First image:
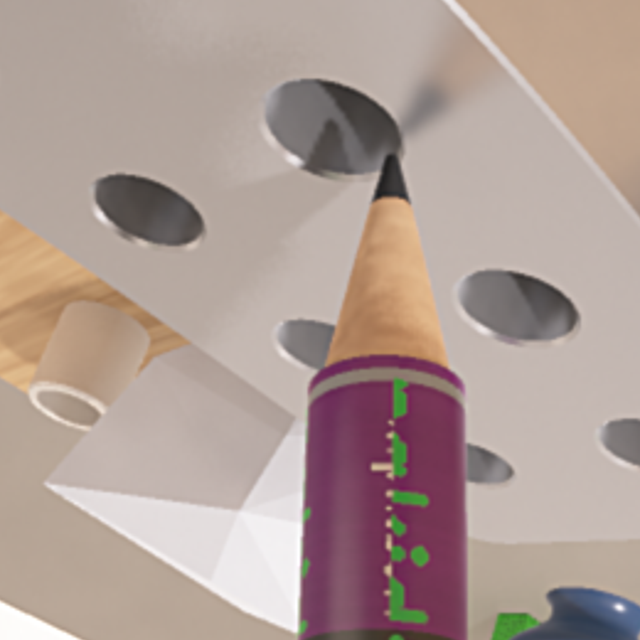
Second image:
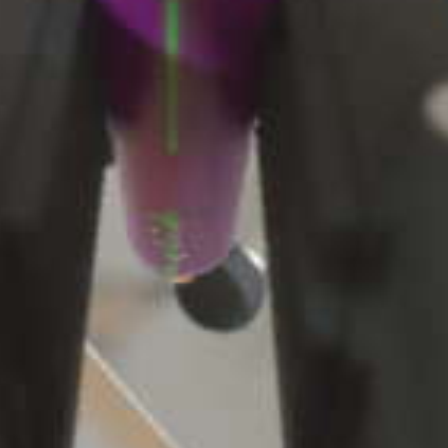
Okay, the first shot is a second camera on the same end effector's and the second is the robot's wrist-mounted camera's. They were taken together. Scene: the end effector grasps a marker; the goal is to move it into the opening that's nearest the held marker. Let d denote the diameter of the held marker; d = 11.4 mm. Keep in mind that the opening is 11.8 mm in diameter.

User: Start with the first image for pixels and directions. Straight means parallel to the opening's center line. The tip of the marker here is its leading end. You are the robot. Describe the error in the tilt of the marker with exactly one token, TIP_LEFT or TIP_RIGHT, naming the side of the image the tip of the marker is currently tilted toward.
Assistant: TIP_LEFT
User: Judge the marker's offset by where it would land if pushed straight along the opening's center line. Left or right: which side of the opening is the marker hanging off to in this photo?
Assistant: right
